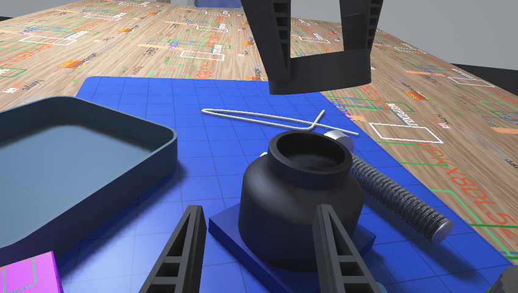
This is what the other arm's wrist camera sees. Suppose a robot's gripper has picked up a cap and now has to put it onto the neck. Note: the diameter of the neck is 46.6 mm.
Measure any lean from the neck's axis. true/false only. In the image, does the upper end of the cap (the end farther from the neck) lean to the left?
true

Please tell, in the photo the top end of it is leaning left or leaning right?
left

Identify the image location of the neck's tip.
[310, 148]

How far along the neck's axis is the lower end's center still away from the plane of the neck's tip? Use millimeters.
33 mm

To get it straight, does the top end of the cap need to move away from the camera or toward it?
Toward

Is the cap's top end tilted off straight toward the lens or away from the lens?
Away from the lens, 13 degrees.

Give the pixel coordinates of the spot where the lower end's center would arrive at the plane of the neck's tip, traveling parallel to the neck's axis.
[307, 142]

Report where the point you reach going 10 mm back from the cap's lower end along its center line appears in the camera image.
[317, 68]

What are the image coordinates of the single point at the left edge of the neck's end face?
[271, 140]

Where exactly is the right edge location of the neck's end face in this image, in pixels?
[351, 157]

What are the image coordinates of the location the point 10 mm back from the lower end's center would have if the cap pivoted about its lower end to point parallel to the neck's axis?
[322, 69]

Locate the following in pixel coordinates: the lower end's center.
[319, 88]

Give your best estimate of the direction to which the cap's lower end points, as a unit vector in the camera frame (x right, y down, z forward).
[0.13, 0.97, 0.22]

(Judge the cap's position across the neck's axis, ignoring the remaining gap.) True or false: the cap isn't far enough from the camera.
False

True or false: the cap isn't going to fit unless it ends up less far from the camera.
True
